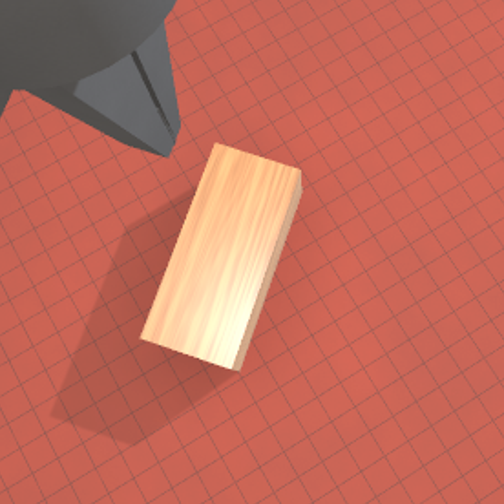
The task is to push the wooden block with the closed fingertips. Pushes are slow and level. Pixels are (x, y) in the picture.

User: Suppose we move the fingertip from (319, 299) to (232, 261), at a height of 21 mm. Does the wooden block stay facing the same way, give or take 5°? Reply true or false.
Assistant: true

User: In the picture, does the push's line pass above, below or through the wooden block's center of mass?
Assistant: Through it
